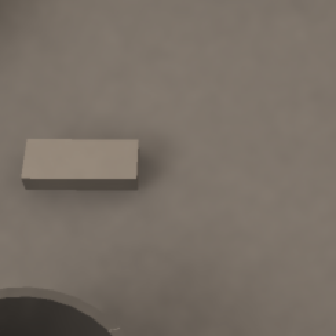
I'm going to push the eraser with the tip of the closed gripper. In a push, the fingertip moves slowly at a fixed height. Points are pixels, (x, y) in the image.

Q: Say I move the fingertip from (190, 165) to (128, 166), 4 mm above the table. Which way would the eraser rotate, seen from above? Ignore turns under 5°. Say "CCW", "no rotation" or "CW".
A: no rotation
